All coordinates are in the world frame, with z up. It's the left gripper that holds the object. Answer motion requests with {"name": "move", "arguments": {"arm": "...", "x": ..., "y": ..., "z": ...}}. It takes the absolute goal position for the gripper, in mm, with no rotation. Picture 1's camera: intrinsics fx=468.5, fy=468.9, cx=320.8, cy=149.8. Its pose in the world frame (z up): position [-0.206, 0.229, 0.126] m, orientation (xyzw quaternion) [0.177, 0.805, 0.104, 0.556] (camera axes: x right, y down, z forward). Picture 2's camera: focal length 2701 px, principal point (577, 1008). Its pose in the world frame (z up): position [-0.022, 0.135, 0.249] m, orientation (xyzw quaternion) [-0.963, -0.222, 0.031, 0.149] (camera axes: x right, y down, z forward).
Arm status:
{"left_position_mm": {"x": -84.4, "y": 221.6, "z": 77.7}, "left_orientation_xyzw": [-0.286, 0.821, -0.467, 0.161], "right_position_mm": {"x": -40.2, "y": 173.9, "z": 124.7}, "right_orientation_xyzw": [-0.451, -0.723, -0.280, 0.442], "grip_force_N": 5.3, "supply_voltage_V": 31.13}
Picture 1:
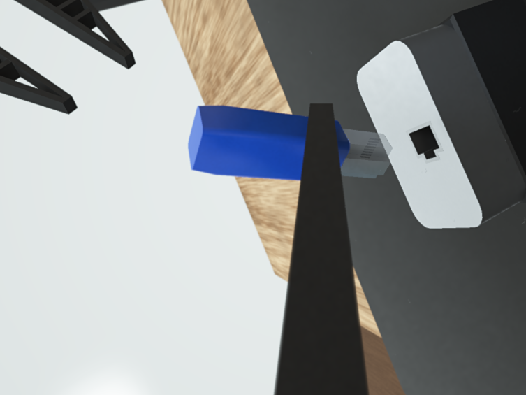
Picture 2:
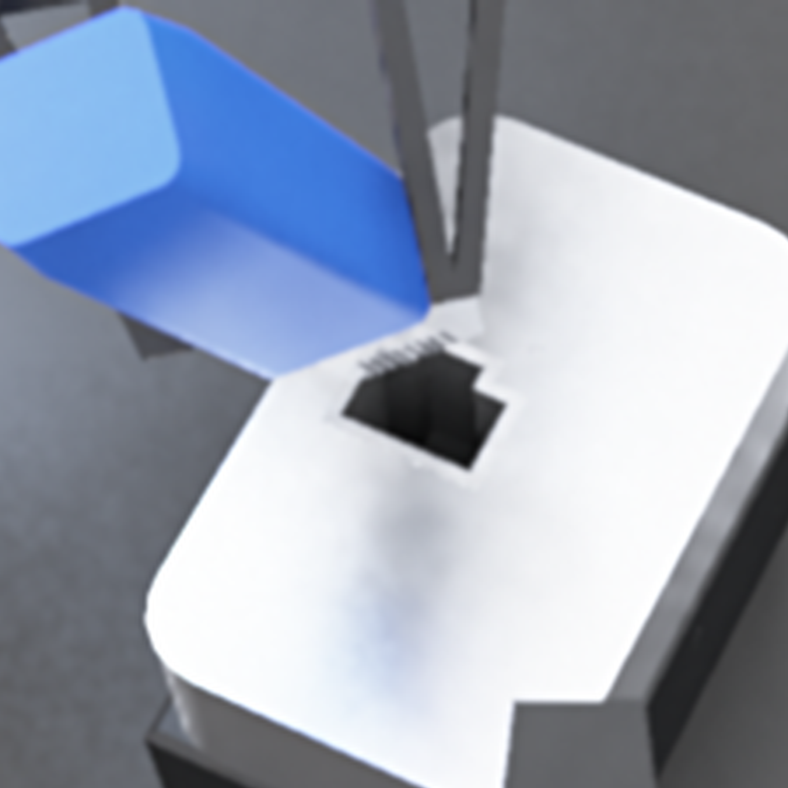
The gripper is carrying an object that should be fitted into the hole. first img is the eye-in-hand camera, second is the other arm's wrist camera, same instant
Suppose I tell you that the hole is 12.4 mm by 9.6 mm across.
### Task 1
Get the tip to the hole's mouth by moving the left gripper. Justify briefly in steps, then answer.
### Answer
Now at {"x": -84.4, "y": 221.6, "z": 77.7}
Move by {"x": 0.0, "y": 1.1, "z": -15.7}
x: -84.4 + 0.0 = -84.4
y: 221.6 + 1.1 = 222.7
z: 77.7 - 15.7 = 62.0
=> {"name": "move", "arguments": {"arm": "left", "x": -84.4, "y": 222.7, "z": 62.0}}

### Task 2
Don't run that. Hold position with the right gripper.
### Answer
{"name": "move", "arguments": {"arm": "right", "x": -40.2, "y": 173.9, "z": 124.7}}
